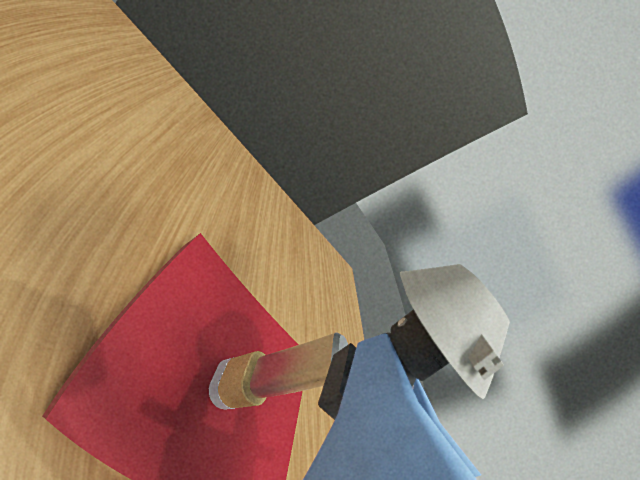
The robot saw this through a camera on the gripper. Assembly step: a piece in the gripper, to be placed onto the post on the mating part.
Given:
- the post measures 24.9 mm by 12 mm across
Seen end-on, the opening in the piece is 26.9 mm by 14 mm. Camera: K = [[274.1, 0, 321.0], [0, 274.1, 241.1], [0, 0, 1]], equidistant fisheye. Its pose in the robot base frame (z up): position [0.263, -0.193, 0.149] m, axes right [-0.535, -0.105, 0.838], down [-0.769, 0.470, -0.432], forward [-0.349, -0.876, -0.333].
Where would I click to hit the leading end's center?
(343, 392)

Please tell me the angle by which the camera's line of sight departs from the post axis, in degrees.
66 degrees

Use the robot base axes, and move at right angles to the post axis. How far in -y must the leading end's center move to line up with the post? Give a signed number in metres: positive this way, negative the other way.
0.0226

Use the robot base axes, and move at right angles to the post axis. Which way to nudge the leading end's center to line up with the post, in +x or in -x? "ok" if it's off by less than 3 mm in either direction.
-x

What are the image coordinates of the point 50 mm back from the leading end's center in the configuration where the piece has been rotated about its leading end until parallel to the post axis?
(482, 345)

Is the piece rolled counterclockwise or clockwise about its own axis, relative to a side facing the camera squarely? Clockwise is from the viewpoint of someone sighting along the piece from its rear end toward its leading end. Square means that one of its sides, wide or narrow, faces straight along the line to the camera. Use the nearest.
Counterclockwise

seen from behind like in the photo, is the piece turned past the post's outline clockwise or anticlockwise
clockwise

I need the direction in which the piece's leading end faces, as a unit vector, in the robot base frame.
[-0.20, 0.18, -0.96]

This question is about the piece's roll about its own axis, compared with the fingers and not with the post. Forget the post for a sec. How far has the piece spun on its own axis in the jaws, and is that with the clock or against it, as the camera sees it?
32 degrees with the clock

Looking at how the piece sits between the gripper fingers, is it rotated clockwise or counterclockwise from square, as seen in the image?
Clockwise

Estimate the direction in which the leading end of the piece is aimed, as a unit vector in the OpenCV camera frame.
[-0.72, 0.65, 0.23]

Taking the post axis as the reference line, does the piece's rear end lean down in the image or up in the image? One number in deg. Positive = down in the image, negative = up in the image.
-15

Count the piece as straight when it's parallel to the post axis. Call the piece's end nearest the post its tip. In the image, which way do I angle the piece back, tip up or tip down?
Tip up

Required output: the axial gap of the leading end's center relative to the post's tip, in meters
0.0039 m

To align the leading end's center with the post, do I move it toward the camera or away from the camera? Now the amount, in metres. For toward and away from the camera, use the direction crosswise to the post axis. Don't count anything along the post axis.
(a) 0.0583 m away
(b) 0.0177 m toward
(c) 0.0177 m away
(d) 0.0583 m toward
c

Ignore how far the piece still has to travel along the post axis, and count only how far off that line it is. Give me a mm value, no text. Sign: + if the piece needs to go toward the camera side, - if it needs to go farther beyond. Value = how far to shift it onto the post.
-17.7

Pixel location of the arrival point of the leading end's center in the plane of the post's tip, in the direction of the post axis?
(334, 395)

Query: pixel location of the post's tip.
(343, 354)

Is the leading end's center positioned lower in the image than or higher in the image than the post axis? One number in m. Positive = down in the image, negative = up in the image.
0.0148

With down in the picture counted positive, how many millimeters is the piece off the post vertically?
14.8 mm

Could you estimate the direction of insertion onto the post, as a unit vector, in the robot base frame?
[0.00, 0.00, -1.00]
